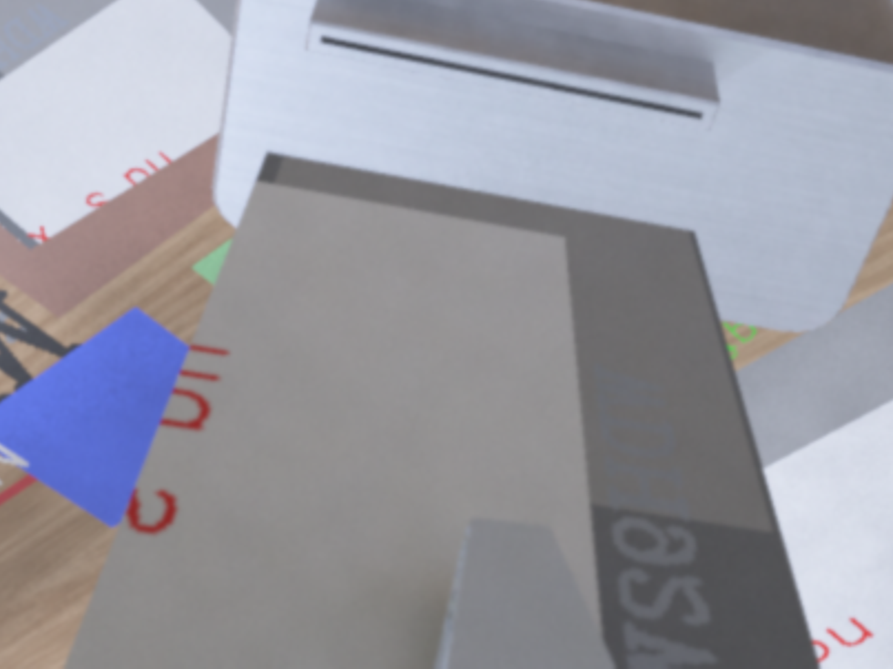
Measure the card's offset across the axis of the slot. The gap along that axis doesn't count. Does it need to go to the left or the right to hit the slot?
right

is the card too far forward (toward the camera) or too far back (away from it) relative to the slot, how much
too far back, 1.8 mm

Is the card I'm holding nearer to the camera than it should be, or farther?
It's farther than it should be.

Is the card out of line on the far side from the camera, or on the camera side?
On the far side from the camera, 1.8 mm.

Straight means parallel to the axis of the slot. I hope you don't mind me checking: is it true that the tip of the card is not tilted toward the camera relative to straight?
Yes

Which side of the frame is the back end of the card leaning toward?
Right
